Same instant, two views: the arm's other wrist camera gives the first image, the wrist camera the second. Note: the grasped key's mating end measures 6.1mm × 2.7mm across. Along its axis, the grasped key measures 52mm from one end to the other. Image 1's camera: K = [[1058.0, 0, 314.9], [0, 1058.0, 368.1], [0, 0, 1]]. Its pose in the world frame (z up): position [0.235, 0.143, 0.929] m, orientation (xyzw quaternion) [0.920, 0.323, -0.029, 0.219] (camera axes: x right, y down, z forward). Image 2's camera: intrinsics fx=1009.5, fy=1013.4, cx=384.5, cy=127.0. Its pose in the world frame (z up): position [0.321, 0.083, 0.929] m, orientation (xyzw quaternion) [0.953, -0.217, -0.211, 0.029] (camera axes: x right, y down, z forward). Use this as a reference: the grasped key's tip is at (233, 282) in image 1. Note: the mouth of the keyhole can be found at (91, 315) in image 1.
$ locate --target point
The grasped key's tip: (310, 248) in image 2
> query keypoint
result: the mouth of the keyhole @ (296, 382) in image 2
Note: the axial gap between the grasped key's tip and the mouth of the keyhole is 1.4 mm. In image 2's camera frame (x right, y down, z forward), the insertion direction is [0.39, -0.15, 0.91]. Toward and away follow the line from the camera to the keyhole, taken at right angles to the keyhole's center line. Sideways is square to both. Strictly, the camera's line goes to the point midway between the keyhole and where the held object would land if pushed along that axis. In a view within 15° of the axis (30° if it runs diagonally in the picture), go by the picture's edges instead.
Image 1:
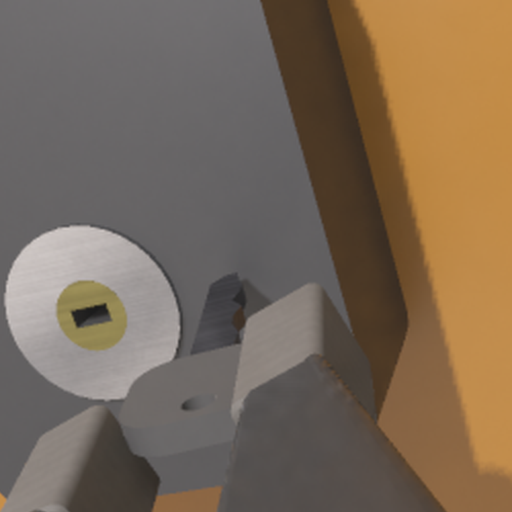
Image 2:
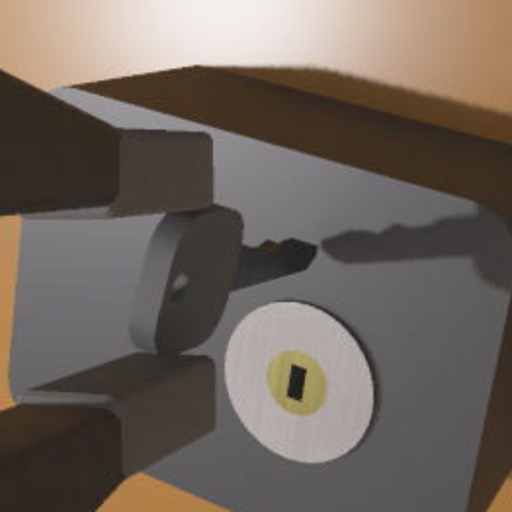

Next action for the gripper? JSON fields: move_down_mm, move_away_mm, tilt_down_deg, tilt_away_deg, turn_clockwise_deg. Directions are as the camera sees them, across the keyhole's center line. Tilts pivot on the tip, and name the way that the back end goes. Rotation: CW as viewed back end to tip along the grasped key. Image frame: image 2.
{"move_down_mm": 17.7, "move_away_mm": 18.4, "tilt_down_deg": 5, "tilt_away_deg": 10, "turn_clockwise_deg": -1}
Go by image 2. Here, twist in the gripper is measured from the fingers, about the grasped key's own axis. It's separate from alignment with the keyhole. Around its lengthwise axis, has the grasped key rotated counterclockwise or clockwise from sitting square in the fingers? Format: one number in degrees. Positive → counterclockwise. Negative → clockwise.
-16
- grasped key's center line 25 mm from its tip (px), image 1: (220, 341)
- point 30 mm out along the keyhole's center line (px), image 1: (5, 391)
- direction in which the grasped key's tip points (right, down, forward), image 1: [0.00, -0.39, 0.92]
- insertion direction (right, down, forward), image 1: [0.20, -0.38, 0.90]
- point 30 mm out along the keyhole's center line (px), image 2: (203, 458)
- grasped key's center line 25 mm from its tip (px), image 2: (246, 264)
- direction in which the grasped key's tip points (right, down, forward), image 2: [0.30, 0.03, 0.95]
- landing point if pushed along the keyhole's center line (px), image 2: (314, 246)
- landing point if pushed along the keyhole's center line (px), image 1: (236, 279)
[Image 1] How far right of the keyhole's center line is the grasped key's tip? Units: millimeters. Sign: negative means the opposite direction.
24.3
